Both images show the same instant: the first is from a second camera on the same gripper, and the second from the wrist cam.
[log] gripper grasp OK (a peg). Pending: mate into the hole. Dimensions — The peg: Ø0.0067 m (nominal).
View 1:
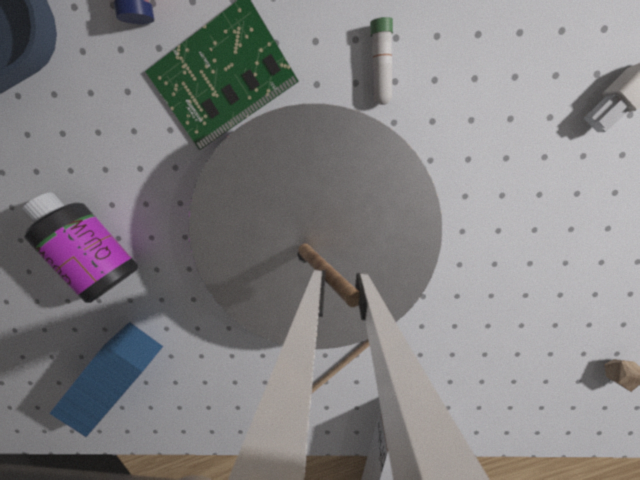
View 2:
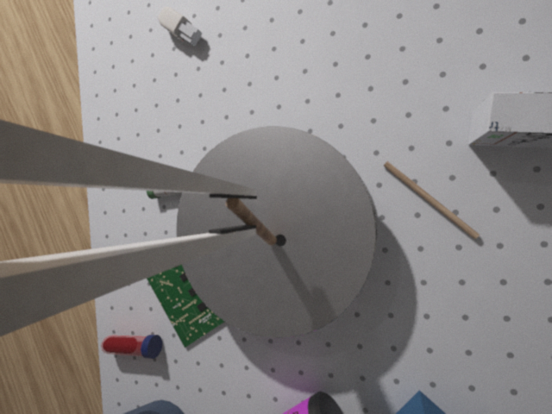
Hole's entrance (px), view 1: (303, 256)
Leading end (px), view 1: (304, 249)
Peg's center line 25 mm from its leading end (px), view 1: (321, 266)
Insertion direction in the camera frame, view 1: [0.04, -0.27, 0.96]
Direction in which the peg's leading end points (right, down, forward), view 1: [-0.36, -0.29, 0.89]
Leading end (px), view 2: (271, 240)
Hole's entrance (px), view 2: (280, 240)
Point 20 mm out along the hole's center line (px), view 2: (269, 244)
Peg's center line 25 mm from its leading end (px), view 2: (258, 227)
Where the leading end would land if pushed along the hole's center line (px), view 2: (273, 239)
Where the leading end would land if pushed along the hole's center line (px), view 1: (304, 247)
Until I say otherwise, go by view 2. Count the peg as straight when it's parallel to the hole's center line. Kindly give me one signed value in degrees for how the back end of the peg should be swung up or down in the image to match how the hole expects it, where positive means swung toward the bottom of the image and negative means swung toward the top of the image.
+21°
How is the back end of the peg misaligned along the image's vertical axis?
Tilted up
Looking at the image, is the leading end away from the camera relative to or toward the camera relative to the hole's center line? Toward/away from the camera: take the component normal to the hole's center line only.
Away
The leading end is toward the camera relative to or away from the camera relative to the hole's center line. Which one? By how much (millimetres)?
4.4 mm away
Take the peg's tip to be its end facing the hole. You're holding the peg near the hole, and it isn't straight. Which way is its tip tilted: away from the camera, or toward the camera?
away
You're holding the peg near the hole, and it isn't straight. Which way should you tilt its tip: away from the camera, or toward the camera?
toward
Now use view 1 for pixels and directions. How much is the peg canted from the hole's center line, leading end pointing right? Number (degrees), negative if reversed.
-23
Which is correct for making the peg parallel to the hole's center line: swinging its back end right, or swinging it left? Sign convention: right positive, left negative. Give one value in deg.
-23
